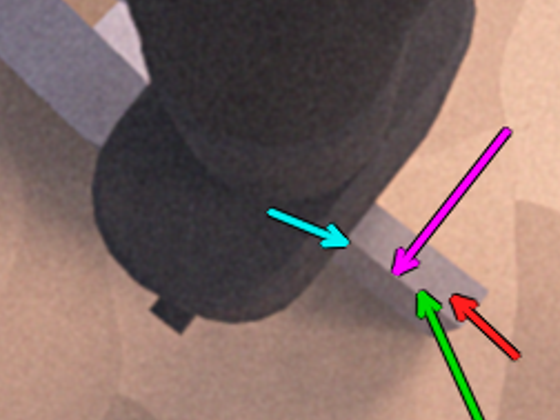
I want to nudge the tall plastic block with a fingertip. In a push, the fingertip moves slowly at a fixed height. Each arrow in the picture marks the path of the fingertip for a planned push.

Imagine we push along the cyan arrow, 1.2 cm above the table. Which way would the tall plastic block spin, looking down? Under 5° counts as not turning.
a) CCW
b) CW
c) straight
c
